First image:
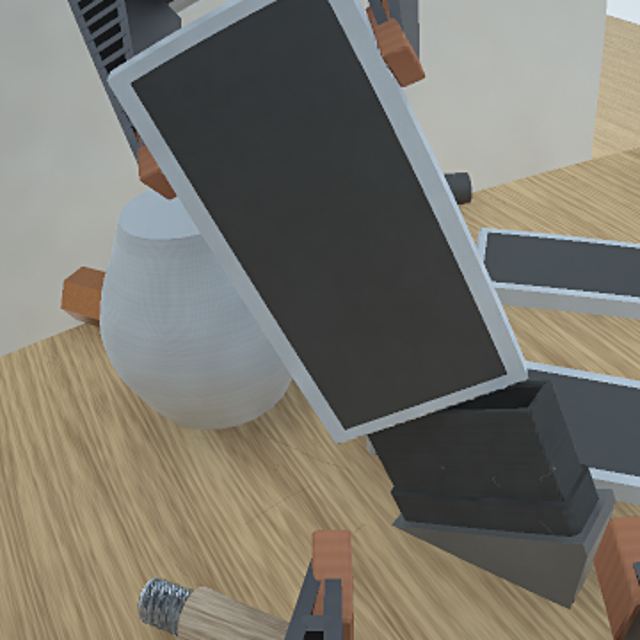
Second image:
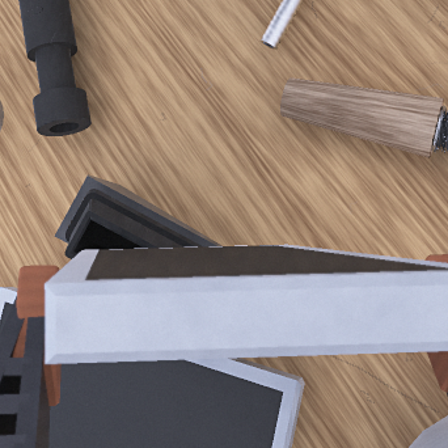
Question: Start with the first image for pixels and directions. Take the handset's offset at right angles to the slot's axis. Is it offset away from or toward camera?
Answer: Toward
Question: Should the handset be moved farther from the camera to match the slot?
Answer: Yes
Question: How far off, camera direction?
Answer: 5.5 mm too close to the camera.
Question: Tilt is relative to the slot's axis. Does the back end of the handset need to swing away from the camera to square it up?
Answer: Yes
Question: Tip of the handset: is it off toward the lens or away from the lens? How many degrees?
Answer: Away from the lens, 8°
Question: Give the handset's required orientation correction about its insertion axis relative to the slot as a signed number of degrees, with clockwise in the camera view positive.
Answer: 30°
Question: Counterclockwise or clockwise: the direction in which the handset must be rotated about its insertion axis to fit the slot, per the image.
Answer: clockwise
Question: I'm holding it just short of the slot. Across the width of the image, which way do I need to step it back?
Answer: To the right.
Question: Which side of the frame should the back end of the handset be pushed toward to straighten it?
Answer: Right
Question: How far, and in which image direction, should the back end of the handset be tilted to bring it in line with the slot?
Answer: 3° to the right
